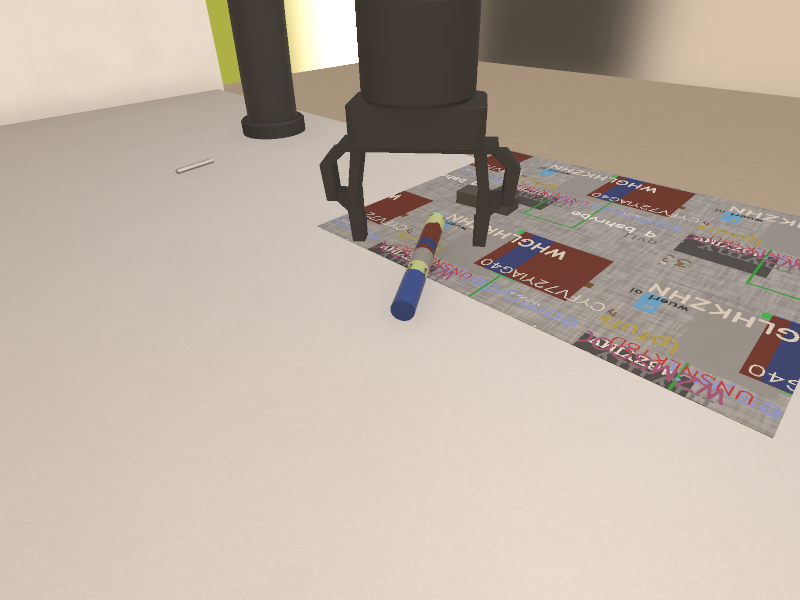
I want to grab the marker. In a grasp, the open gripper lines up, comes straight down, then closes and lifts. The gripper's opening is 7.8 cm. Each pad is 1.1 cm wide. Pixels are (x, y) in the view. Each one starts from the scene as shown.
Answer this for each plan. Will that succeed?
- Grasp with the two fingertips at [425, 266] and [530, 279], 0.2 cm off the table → No.
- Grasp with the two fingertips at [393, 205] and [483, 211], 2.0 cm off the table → No.
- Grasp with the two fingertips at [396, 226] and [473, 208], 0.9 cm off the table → No.
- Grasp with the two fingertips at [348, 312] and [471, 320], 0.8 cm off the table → No.
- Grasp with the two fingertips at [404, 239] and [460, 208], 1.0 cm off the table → No.
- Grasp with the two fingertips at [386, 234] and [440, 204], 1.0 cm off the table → No.
